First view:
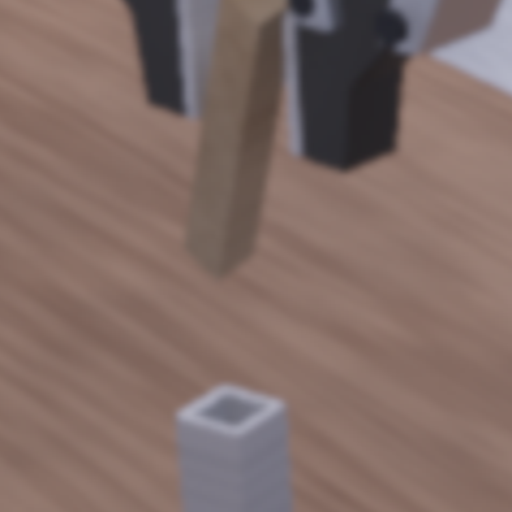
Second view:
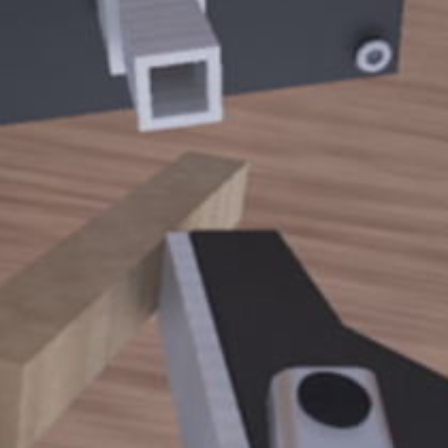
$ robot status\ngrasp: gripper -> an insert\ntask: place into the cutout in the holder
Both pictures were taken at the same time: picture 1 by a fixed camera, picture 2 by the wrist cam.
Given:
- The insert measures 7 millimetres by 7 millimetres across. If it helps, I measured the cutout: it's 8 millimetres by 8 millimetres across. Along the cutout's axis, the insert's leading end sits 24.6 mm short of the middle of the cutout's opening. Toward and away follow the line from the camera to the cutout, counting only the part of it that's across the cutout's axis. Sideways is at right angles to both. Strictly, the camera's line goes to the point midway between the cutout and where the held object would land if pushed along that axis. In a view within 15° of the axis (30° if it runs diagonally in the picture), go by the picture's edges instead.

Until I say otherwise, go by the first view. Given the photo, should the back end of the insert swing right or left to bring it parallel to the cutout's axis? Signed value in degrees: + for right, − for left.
-8
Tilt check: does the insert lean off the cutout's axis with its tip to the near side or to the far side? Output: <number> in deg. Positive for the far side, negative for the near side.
+31
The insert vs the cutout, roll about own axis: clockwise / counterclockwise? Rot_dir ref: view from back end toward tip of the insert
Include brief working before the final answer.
Across its tip, its midline runs from (201, 236) to (235, 268)
Matched to the cutout, that would run from (199, 238) to (238, 266)
So it's rolled about 9° clockwise
So: Clockwise
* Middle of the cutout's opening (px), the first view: (230, 409)
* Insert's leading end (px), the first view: (218, 252)
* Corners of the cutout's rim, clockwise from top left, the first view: (191, 413), (225, 392), (269, 405), (236, 427)
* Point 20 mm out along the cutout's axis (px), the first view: (222, 282)
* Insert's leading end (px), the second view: (214, 185)
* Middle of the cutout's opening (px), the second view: (179, 90)
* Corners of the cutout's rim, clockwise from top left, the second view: (148, 67), (207, 59), (209, 111), (151, 119)
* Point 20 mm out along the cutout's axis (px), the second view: (205, 165)
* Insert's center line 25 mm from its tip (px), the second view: (139, 251)
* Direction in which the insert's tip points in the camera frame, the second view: [0.47, -0.26, 0.84]
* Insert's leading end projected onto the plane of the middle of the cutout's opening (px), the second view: (180, 89)
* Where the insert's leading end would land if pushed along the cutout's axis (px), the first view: (229, 409)
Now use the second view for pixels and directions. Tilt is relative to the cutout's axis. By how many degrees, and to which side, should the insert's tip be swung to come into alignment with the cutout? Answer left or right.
20 degrees, left
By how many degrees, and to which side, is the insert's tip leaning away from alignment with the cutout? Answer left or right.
20 degrees, right
